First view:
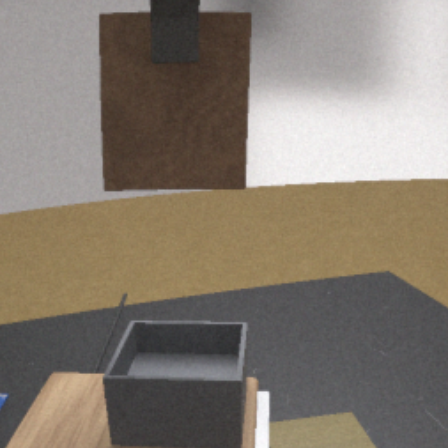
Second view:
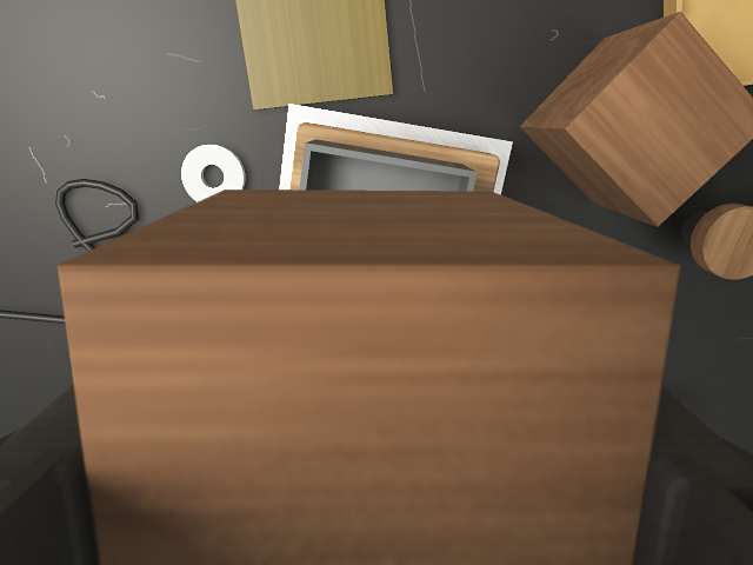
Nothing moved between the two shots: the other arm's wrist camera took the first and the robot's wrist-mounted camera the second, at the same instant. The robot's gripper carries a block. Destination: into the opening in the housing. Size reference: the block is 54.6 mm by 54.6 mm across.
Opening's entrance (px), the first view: [180, 347]
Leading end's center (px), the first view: [174, 173]
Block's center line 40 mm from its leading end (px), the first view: [175, 80]
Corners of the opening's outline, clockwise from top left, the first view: [134, 322], [242, 324], [236, 378], [108, 375]
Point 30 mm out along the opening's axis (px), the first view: [177, 287]
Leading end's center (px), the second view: [359, 316]
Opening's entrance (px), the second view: [377, 241]
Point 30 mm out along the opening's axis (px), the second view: [378, 262]
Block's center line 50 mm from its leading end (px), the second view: [368, 437]
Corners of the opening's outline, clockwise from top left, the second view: [310, 150], [469, 177], [438, 325], [291, 302]
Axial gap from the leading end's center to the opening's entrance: 80 mm
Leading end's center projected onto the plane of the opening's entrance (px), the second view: [365, 239]
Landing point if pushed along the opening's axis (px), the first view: [181, 343]
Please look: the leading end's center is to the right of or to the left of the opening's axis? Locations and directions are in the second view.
Left
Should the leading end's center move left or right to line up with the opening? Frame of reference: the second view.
Right
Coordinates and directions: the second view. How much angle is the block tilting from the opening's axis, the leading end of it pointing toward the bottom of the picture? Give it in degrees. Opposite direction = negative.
1
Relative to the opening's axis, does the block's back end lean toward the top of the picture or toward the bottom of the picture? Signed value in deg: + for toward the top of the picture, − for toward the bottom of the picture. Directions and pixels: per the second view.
1
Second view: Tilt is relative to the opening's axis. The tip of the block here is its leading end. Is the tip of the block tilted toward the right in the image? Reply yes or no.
no
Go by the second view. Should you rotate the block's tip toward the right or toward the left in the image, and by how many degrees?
Toward the right, 3°
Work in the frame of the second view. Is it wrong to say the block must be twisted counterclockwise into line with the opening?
Yes
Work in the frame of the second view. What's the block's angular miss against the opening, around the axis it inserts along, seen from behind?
9 degrees counterclockwise
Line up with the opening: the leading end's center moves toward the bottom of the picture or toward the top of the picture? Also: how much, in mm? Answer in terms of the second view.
Down, 1 mm
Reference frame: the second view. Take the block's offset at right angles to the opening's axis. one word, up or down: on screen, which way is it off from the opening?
up
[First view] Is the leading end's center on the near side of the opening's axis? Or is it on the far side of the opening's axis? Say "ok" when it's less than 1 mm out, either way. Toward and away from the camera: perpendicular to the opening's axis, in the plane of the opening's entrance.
Far side
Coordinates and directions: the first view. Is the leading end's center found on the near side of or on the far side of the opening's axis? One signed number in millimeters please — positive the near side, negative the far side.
-4
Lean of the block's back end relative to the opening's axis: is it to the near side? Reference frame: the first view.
Yes
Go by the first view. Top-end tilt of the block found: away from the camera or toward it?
The top end is tilted 3° toward the camera.
